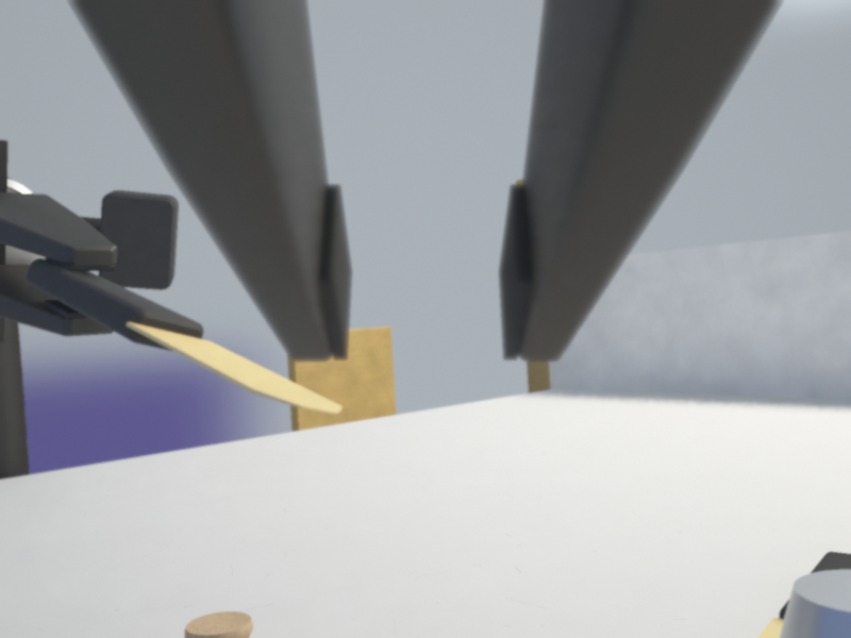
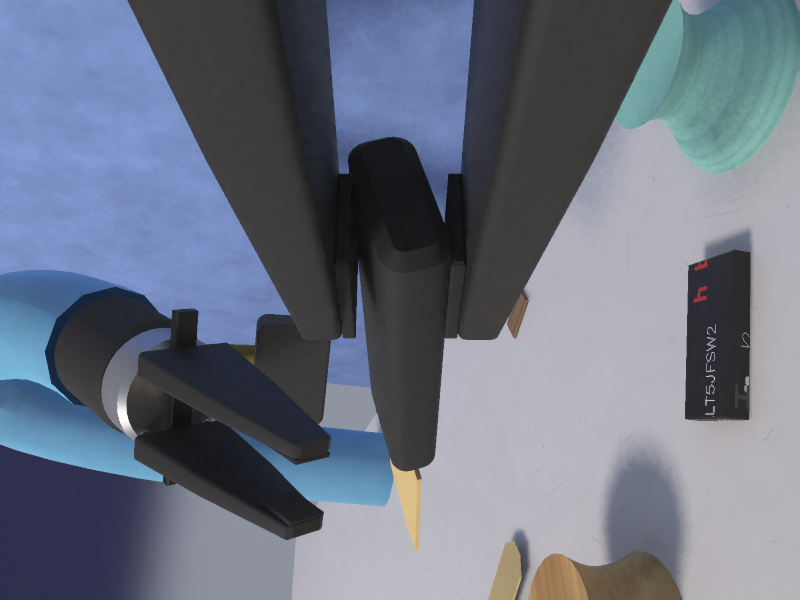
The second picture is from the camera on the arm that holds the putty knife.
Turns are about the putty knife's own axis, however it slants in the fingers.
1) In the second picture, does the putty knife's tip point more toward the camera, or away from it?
away
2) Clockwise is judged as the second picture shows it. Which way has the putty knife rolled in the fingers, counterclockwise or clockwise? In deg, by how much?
16° counterclockwise
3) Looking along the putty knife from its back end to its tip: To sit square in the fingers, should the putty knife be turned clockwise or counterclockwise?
clockwise
